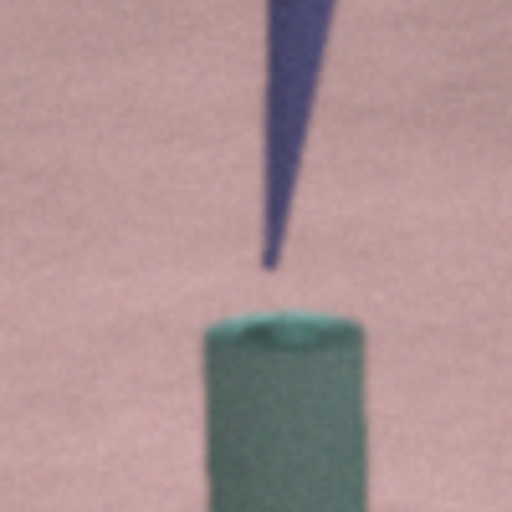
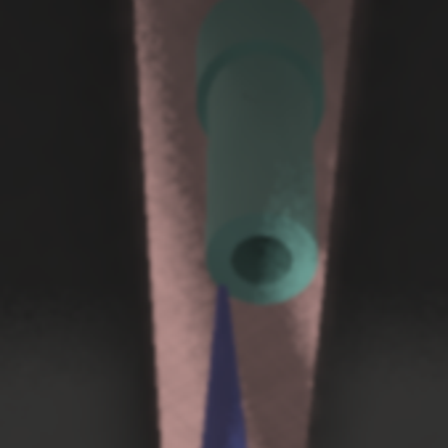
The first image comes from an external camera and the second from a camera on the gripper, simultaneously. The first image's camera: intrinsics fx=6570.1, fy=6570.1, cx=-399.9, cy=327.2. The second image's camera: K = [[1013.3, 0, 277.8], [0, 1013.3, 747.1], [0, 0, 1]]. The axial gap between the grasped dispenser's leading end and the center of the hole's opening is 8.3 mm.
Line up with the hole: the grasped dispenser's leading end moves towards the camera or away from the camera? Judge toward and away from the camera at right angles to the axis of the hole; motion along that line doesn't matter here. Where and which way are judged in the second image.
away

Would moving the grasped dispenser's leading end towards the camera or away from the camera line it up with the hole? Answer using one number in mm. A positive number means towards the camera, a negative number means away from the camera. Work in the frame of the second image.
-3

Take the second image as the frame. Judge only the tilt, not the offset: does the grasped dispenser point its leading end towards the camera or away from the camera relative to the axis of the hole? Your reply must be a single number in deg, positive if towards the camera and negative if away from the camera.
8

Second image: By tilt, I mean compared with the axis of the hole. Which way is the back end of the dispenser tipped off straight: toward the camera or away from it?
The back end is tipped away from the camera.

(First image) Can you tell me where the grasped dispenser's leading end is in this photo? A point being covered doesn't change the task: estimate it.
[269, 269]

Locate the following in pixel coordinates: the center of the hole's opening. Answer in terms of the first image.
[283, 332]

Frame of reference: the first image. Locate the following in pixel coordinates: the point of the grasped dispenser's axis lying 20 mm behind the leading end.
[292, 76]

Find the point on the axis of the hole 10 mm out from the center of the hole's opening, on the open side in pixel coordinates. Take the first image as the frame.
[281, 237]

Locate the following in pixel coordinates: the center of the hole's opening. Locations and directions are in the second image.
[261, 260]

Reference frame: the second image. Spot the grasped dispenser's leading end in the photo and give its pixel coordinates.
[222, 287]

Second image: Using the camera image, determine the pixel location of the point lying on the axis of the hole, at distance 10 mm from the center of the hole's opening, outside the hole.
[262, 313]

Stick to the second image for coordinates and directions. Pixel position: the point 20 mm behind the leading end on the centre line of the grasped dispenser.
[224, 414]

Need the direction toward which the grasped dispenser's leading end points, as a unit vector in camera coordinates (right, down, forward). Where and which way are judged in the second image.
[-0.02, -0.97, 0.23]

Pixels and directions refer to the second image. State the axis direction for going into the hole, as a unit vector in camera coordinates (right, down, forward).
[-0.01, -0.93, 0.37]

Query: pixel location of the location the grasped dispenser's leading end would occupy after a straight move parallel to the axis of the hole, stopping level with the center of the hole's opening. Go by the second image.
[223, 244]

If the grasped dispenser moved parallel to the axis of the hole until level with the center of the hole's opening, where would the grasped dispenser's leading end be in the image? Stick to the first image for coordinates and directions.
[271, 348]

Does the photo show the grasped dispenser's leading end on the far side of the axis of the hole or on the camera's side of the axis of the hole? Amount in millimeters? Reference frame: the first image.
camera's side, 6 mm

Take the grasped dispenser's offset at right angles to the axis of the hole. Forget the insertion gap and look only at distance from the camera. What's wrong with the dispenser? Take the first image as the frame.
Too close to the camera.
